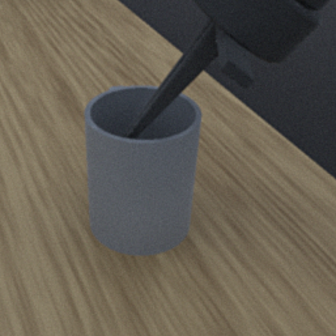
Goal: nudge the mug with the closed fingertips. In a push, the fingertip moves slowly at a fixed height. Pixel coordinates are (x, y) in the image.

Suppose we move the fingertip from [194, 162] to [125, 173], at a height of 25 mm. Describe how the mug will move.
It slides, and turns counterclockwise by about 30° (seen from above).
